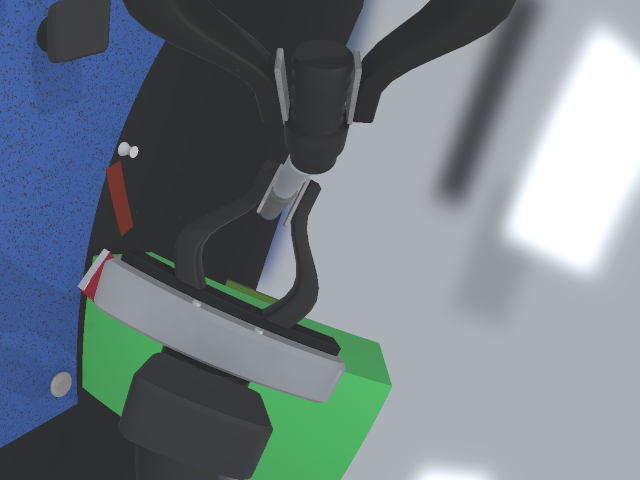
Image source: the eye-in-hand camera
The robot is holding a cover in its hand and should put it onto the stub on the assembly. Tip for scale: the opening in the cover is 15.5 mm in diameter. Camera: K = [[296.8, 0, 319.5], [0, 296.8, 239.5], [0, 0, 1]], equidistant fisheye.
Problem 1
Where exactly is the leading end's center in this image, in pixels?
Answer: [313, 156]
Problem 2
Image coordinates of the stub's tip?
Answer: [305, 158]
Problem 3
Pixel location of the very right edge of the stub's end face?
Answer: [316, 159]
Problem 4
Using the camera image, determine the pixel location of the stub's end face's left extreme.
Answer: [294, 157]
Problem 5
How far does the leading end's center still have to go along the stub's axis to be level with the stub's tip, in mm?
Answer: 10.6 mm
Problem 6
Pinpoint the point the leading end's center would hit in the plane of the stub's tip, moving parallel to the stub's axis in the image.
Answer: [307, 163]
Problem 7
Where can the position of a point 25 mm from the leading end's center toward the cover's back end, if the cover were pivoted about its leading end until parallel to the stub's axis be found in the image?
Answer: [331, 132]
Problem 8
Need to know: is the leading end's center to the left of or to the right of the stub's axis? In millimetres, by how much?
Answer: Right, 1.0 mm
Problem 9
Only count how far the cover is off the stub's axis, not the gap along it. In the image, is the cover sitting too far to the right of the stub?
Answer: Yes
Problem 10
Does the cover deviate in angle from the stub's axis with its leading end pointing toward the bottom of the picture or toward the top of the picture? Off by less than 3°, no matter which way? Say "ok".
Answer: Down
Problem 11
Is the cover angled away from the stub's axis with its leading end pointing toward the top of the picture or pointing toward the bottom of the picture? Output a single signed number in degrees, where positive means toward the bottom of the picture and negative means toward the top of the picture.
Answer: 18
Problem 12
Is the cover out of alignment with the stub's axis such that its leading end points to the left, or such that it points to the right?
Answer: Right
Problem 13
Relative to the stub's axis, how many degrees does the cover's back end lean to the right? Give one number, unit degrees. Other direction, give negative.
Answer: -11
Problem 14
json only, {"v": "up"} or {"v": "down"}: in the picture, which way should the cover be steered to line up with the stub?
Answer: {"v": "up"}
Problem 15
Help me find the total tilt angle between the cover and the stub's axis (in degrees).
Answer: 21°
